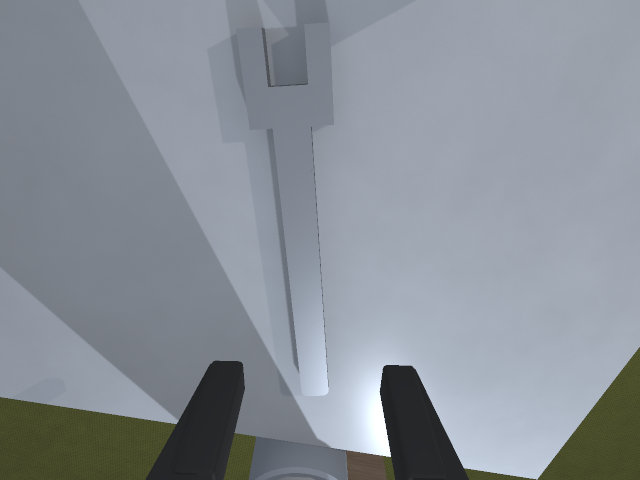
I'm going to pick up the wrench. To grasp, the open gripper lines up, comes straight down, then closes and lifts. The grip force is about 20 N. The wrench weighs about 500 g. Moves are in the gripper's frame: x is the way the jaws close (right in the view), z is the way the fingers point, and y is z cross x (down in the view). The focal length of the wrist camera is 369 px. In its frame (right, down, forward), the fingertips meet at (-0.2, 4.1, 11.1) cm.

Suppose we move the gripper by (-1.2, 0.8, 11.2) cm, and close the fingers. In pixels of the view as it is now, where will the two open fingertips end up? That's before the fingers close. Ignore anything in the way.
(261, 238) and (331, 240)

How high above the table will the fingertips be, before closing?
1.6 cm

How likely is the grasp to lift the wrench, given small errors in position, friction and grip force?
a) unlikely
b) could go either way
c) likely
a

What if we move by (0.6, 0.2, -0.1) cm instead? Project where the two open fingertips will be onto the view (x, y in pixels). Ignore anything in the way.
(262, 384) and (399, 387)

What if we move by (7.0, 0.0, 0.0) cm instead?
(476, 381) and (611, 384)

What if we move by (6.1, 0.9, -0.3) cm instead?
(443, 409) and (576, 412)

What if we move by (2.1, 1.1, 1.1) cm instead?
(314, 375) and (435, 378)

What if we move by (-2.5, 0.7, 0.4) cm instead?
(169, 380) and (298, 383)
